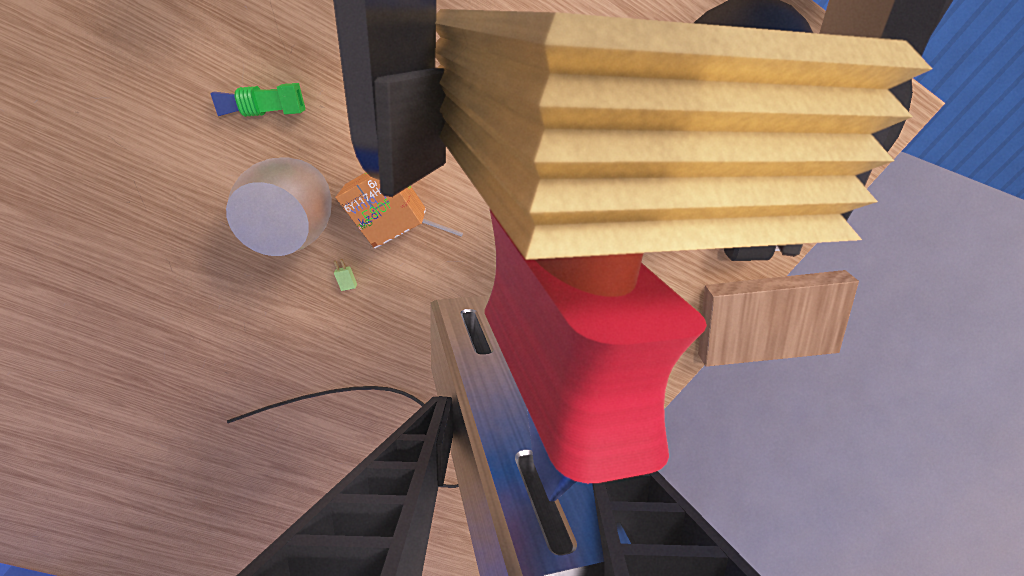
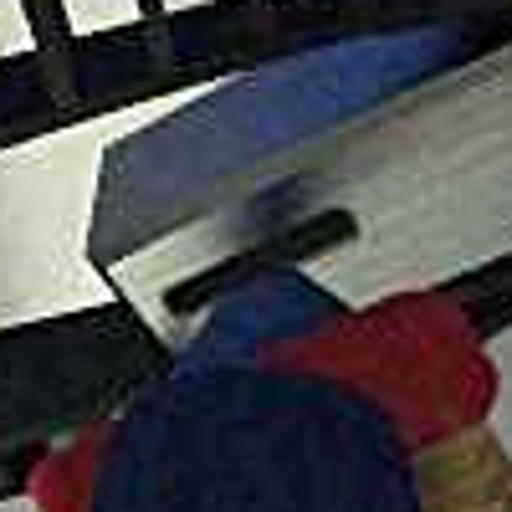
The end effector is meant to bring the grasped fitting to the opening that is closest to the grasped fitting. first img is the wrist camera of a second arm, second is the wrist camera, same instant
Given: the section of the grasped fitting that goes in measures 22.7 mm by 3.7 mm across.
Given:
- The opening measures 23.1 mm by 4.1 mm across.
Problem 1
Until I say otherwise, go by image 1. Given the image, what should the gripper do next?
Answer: It's lined up and straight, so push it straight in.
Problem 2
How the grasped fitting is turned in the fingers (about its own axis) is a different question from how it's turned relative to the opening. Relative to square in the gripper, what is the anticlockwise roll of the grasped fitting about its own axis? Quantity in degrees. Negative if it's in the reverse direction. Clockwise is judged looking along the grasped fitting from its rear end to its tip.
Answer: 30
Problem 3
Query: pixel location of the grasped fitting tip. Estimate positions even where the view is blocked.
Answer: [544, 479]
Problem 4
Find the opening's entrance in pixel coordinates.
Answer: [543, 497]
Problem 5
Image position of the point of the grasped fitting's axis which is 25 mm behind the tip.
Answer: [559, 370]
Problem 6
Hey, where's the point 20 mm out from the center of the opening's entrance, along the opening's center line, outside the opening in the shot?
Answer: [554, 415]
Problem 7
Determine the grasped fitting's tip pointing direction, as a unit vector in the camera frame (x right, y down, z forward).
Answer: [-0.07, 0.88, 0.46]
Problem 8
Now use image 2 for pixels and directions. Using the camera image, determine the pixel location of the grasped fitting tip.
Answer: [257, 287]
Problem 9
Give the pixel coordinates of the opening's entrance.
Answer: [258, 265]
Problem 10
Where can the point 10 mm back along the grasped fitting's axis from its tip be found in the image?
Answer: [257, 341]
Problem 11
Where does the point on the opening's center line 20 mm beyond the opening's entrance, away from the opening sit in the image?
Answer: [259, 372]
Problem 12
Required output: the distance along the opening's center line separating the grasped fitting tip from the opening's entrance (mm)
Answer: 4.8 mm
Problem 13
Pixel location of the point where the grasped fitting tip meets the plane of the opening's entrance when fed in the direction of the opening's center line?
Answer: [257, 264]
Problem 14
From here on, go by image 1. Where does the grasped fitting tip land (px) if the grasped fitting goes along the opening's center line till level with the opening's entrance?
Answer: [542, 497]
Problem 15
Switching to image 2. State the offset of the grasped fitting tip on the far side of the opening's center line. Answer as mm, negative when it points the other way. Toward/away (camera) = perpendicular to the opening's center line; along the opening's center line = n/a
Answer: -0.1
